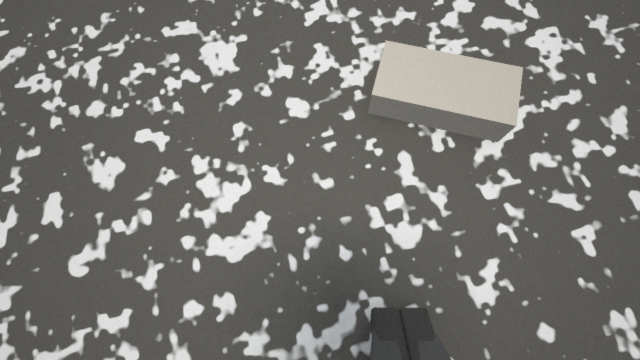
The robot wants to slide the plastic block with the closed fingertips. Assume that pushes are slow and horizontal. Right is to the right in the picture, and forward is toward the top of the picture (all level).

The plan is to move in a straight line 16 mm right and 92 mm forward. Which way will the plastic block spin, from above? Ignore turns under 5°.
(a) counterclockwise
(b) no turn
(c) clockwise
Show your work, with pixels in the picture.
The push goes from (398, 315) to (420, 73).
In the picture, it goes mostly up.
The center of mass is at (441, 91).
The push's line passes left of the center of mass.
Pushing up, left of the center of mass, turns it clockwise.
Answer: c
